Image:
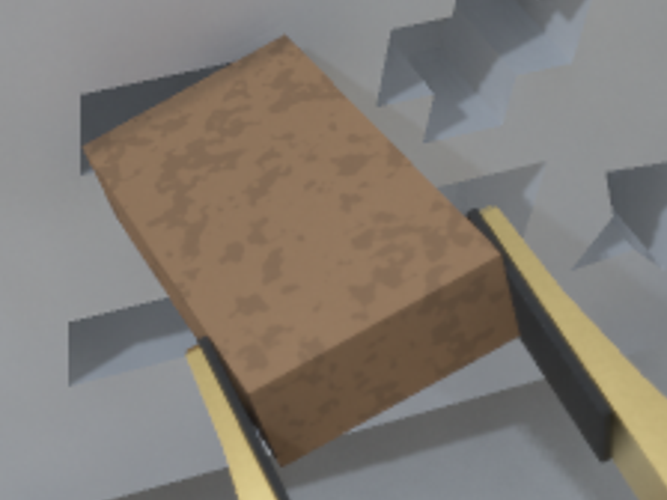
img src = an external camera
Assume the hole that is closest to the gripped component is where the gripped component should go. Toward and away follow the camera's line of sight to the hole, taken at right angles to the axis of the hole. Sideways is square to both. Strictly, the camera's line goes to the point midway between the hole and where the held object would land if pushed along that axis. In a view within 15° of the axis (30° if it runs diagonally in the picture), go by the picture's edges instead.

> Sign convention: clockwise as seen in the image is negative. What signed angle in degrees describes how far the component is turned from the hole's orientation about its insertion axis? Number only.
19

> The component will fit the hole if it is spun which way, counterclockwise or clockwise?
clockwise

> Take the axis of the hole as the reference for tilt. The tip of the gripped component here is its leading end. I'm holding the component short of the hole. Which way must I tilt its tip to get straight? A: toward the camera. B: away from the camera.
A

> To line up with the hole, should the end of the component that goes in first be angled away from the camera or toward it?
toward

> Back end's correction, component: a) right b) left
b

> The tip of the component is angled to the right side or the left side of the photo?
It is angled to the left side.
